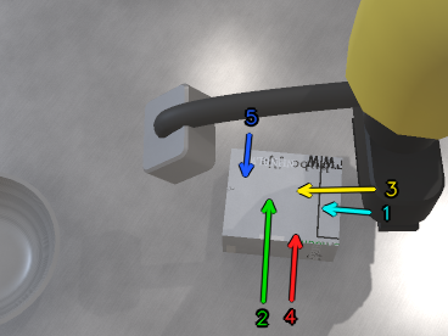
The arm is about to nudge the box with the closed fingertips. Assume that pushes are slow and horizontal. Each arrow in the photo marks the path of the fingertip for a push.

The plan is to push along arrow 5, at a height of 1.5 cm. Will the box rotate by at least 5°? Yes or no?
Yes
